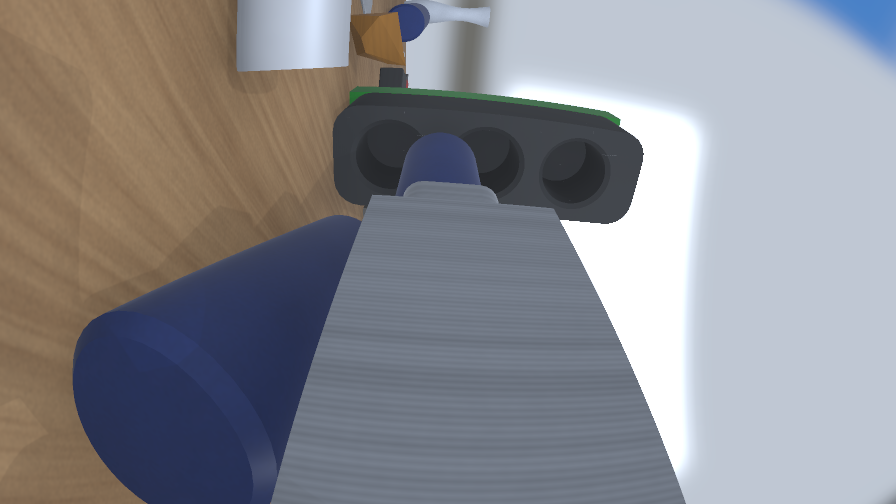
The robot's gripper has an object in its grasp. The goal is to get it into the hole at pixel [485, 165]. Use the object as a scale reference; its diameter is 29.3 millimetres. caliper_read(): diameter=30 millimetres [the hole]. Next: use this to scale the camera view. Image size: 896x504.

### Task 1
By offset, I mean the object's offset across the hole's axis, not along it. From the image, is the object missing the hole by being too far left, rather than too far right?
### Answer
Yes

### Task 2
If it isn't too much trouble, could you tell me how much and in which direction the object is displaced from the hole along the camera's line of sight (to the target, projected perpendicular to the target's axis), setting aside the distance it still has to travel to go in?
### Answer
4.3 mm toward the camera

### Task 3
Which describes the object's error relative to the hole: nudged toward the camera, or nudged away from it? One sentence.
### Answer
It's nudged toward the camera.
